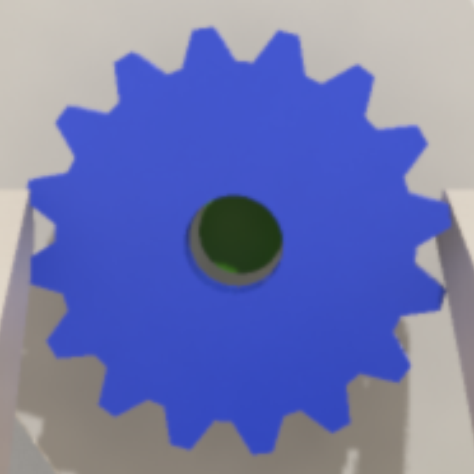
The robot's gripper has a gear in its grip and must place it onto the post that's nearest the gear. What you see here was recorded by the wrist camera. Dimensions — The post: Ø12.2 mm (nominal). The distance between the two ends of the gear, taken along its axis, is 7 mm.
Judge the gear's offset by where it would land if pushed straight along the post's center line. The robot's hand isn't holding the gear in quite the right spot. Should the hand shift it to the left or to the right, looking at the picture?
It should shift it to the right.
